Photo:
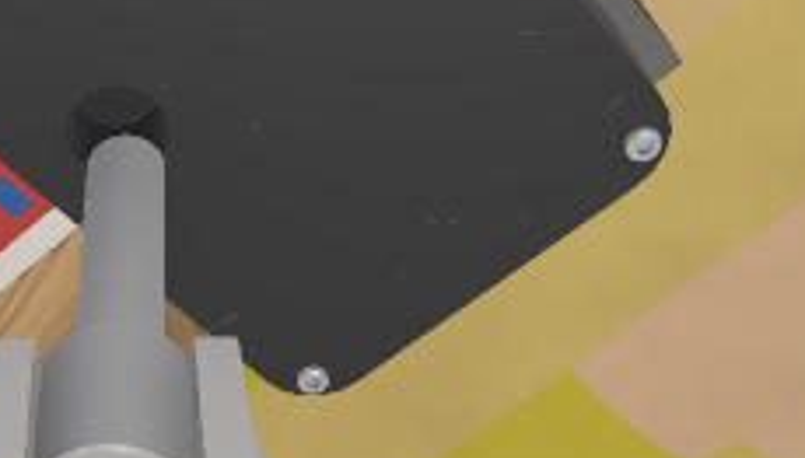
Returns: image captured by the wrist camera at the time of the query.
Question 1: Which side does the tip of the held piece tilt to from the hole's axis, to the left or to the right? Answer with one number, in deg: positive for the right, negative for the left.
1

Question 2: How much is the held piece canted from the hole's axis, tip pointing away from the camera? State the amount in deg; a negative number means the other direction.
-2

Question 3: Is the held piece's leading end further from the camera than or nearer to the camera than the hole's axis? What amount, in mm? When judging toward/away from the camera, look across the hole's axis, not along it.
3.9 mm further

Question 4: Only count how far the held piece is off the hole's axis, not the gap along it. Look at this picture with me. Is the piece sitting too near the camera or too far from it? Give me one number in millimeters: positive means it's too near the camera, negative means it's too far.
-3.9 mm

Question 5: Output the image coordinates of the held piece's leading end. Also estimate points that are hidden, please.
(126, 165)

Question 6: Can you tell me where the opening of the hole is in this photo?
(117, 133)

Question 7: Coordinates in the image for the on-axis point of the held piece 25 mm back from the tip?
(121, 276)

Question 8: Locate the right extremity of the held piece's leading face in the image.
(157, 165)

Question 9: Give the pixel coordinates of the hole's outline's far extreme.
(117, 174)

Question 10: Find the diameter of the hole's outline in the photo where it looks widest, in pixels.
95

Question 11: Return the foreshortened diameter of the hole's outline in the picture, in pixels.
84

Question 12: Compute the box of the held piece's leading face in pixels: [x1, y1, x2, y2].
[95, 138, 157, 191]

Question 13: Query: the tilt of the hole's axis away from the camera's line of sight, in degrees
29

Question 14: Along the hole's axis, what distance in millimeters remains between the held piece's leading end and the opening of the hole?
1.6 mm

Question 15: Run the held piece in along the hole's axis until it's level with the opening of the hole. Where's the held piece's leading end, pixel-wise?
(126, 159)
